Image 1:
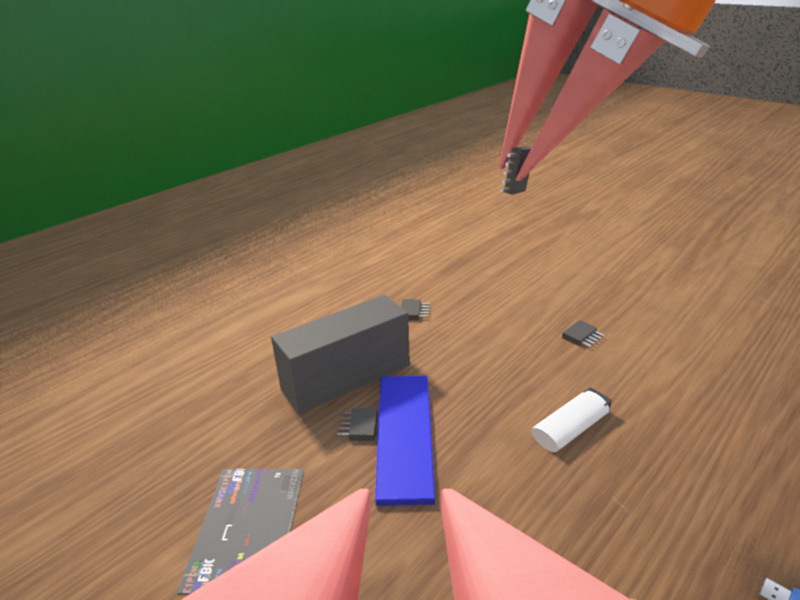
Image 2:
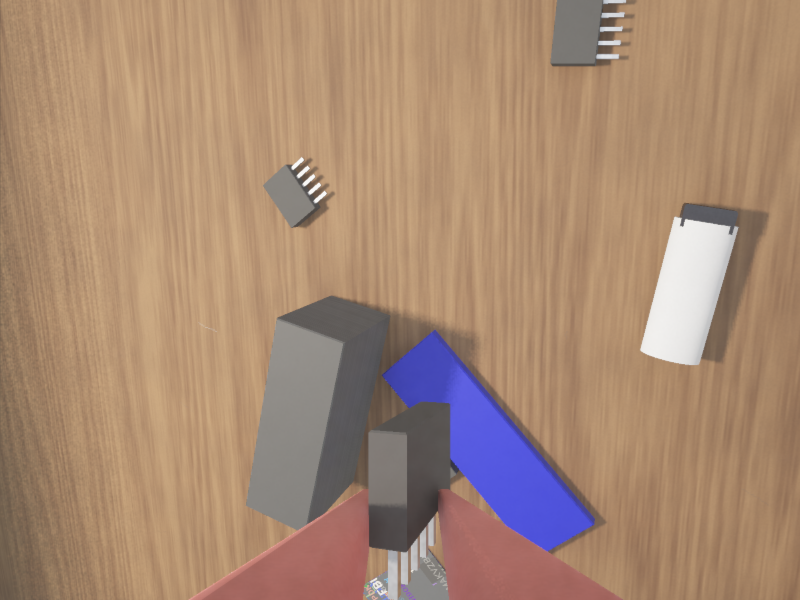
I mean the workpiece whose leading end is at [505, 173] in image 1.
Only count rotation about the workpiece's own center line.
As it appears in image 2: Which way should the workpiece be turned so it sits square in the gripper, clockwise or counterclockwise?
Counterclockwise

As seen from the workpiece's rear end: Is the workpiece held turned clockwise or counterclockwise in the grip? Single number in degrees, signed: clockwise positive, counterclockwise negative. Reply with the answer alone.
18

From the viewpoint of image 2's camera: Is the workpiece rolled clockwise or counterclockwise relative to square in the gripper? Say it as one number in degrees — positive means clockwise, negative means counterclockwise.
18

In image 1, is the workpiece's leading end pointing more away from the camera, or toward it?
Toward

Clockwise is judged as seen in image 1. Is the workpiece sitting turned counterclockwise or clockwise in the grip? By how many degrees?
Counterclockwise, 18°
